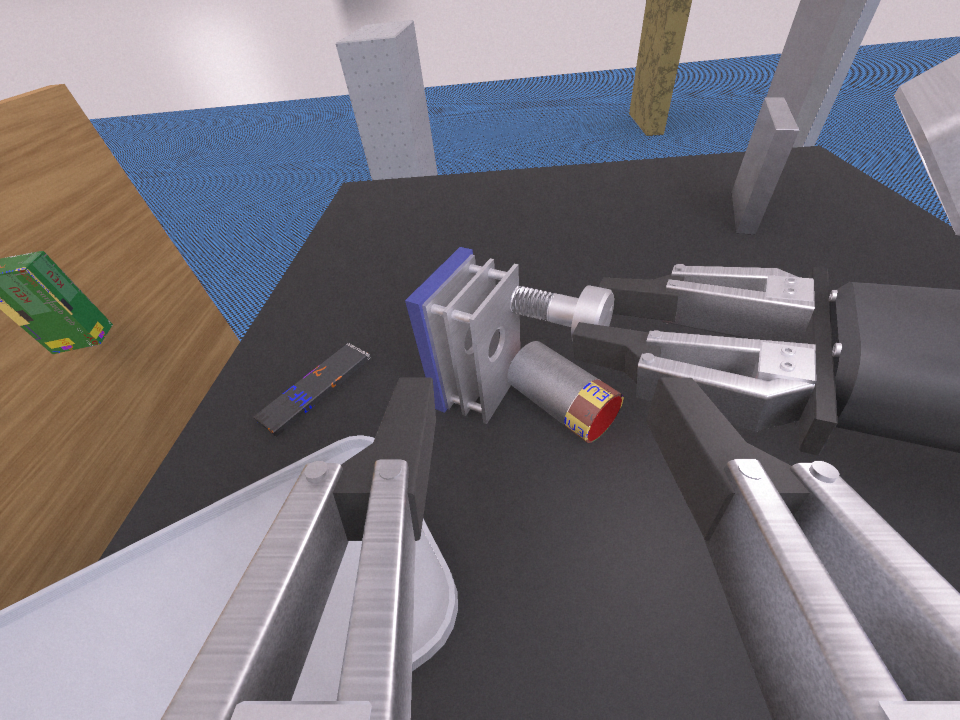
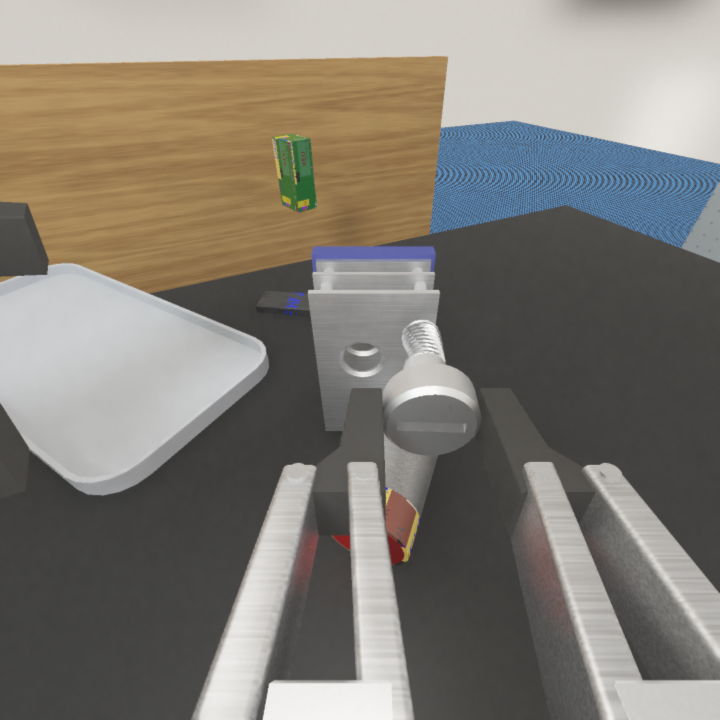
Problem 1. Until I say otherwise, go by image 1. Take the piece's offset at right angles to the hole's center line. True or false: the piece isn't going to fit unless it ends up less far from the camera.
True

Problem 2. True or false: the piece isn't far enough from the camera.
False

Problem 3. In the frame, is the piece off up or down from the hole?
up

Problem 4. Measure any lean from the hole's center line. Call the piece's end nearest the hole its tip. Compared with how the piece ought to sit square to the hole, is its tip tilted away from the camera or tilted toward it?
Away from the camera
